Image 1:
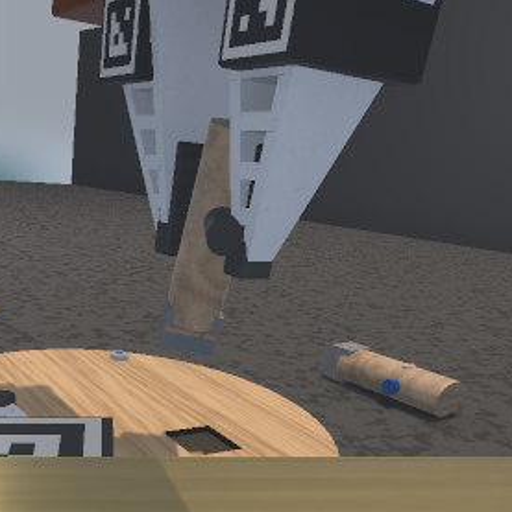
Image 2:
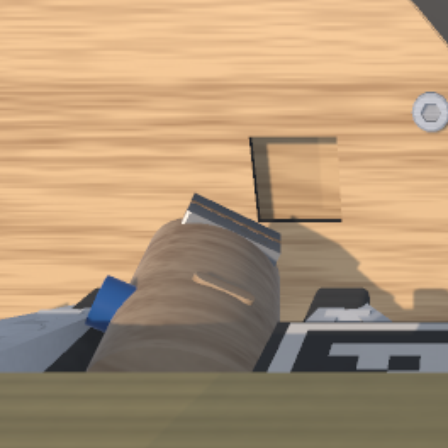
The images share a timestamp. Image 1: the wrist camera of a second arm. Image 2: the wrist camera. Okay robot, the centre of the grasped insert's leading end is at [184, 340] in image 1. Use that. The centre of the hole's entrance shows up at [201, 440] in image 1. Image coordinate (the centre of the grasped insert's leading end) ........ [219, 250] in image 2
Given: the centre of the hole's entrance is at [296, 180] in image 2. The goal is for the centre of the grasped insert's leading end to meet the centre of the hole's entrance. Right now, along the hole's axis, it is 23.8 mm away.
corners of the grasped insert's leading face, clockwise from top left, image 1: [160, 325], [207, 334], [210, 356], [159, 347]
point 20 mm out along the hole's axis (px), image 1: [214, 363]
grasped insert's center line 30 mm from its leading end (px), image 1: [218, 213]
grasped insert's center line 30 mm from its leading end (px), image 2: [200, 338]
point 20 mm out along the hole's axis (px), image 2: [270, 211]
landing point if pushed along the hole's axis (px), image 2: [258, 207]
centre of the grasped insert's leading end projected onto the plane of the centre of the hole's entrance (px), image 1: [171, 431]
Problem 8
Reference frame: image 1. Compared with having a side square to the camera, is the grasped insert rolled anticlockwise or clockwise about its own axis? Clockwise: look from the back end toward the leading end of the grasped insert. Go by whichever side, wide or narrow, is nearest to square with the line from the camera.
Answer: anticlockwise
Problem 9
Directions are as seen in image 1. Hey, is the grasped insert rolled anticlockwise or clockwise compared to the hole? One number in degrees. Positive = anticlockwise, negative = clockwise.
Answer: -30.7
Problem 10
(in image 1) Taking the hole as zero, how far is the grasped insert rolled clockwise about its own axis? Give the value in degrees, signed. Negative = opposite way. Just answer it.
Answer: 30.7
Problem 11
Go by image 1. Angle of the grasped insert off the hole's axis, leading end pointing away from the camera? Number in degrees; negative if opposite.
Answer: 9.3
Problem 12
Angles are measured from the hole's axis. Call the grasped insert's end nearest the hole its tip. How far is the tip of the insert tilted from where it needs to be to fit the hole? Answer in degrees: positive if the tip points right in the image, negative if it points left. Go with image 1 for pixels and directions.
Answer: -6.6°
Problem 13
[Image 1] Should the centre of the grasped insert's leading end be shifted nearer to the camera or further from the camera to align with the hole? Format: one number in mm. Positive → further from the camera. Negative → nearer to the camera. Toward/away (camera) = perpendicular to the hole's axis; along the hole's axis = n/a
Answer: -3
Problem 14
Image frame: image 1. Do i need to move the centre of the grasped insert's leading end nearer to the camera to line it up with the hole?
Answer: yes
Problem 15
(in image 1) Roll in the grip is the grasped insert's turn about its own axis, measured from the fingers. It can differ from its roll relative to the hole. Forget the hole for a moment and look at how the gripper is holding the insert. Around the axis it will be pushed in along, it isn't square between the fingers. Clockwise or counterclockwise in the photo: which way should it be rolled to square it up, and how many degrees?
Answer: counterclockwise, 30.7 degrees
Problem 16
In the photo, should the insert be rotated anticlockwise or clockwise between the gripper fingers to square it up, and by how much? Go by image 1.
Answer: It should be rotated 30.7° anticlockwise between the fingers.
